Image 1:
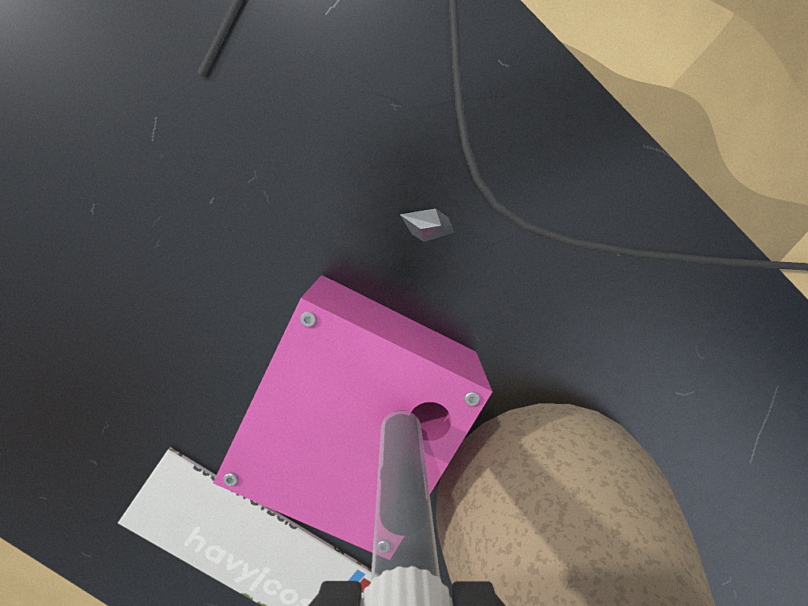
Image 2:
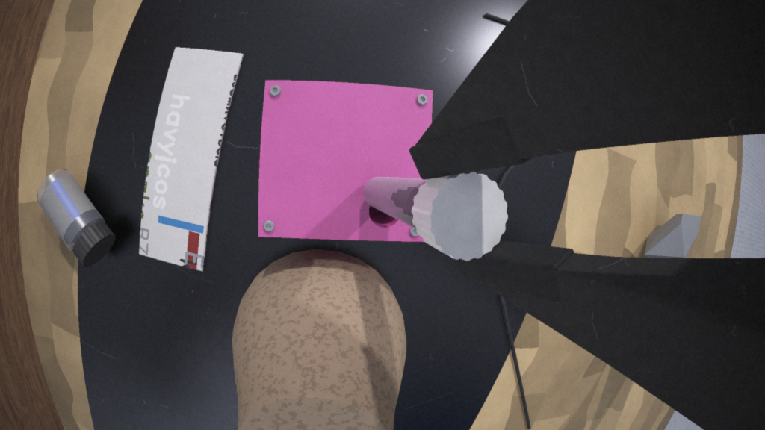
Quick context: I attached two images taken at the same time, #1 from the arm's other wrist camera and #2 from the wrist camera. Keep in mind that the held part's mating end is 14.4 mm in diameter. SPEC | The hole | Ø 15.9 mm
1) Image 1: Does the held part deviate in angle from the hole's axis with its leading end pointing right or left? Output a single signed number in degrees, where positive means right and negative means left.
-1
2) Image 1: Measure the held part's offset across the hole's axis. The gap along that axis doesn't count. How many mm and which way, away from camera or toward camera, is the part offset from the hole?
1 mm toward the camera.
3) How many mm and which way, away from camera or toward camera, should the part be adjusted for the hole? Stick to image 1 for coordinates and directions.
1 mm away from the camera.
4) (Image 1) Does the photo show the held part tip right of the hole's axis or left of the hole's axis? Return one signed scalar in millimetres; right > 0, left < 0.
-11
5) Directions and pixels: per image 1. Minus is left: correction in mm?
11 mm
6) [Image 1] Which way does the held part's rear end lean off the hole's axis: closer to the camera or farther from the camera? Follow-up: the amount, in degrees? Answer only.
closer, 4°
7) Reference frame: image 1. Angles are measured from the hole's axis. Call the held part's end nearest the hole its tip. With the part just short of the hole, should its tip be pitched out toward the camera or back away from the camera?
Out toward the camera
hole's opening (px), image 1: [429, 421]
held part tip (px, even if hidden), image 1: [401, 427]
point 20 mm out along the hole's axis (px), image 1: [432, 451]
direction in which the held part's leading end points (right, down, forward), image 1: [-0.02, -0.19, 0.98]
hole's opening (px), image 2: [385, 211]
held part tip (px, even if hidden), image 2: [378, 192]
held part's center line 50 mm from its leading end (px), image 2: [410, 200]
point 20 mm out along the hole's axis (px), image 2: [392, 217]
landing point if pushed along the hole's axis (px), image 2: [376, 191]
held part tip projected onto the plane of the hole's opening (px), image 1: [401, 420]
